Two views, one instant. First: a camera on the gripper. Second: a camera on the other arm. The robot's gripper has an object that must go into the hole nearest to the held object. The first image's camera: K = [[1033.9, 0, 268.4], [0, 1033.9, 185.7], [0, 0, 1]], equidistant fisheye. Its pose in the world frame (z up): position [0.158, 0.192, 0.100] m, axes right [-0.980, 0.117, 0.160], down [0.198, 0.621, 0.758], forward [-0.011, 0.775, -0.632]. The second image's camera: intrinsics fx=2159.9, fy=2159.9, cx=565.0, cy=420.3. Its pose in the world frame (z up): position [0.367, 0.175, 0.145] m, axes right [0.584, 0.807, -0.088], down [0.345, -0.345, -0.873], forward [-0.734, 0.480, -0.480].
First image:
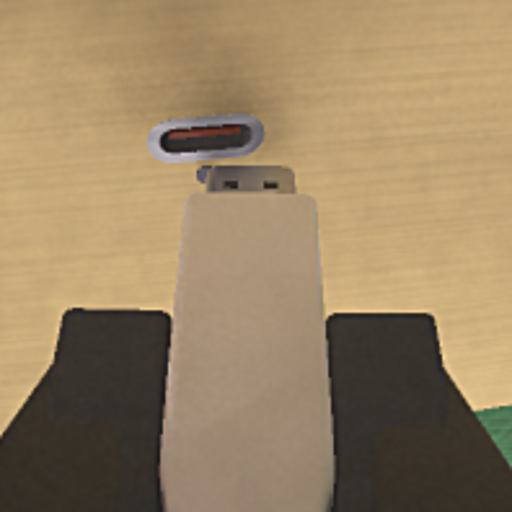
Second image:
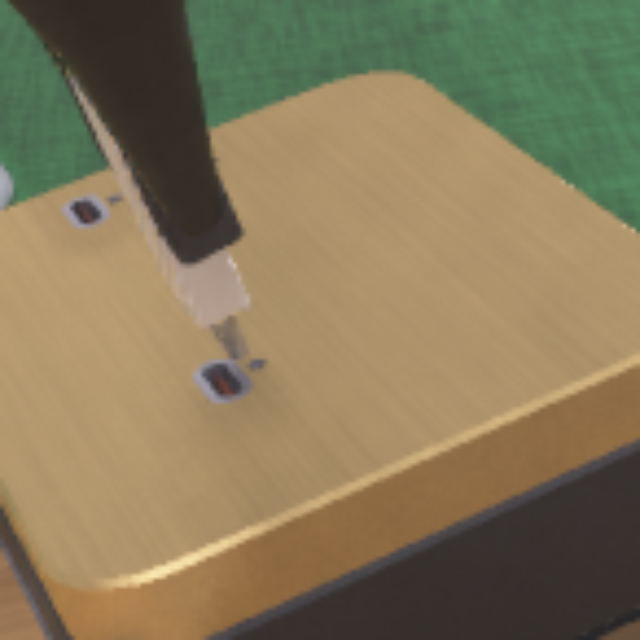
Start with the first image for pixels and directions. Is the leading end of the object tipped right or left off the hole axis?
right
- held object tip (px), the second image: [230, 341]
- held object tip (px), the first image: [250, 175]

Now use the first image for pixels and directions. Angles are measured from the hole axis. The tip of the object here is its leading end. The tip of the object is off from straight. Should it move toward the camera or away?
toward

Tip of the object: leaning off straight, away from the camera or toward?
Away
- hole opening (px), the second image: [222, 380]
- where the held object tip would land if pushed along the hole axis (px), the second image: [236, 357]
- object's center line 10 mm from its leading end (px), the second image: [200, 276]
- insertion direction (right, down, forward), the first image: [-0.17, -0.66, 0.73]
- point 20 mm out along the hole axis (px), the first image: [236, 298]
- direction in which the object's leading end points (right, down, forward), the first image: [-0.01, -0.58, 0.81]

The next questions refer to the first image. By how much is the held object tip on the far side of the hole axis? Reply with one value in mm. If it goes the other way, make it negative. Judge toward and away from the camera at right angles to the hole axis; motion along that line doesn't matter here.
+4

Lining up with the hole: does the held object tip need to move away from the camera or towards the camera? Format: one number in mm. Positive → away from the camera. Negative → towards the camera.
-4

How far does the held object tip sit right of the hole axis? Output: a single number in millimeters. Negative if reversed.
+3
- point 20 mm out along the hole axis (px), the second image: [169, 227]
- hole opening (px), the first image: [205, 138]
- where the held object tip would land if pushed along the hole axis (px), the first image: [247, 159]
